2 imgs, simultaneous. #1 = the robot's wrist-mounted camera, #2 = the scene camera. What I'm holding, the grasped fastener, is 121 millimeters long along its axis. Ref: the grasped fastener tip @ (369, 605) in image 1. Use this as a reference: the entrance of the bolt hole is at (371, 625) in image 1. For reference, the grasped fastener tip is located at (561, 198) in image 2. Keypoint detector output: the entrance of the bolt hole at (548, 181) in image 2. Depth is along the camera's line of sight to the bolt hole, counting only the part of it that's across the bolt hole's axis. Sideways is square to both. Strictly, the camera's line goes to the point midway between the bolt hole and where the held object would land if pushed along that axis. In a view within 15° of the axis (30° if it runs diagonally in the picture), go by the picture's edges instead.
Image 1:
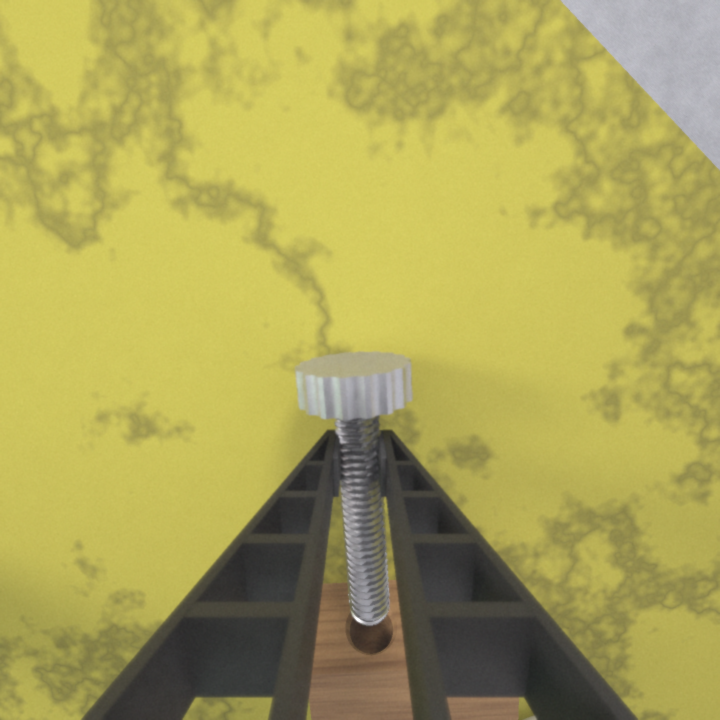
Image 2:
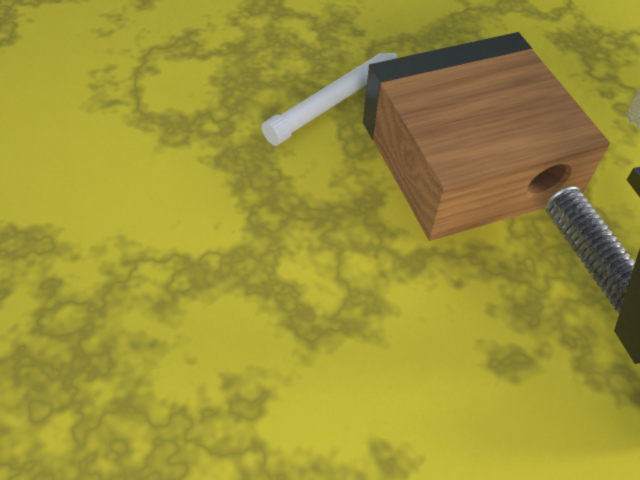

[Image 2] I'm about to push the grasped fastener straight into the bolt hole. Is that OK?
Yes. It's lined up and straight, so push it straight in.
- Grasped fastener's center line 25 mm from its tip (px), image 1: (366, 561)
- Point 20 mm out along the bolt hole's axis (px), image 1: (368, 591)
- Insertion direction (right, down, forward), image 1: [0.06, 0.98, 0.18]
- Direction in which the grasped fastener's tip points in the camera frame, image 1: [0.06, 0.98, 0.18]
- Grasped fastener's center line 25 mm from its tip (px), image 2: (589, 236)
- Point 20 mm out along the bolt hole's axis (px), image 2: (569, 210)
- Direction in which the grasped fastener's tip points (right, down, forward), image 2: [-0.34, -0.77, 0.54]
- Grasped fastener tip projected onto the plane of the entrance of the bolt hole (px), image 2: (548, 181)
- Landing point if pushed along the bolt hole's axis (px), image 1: (371, 626)
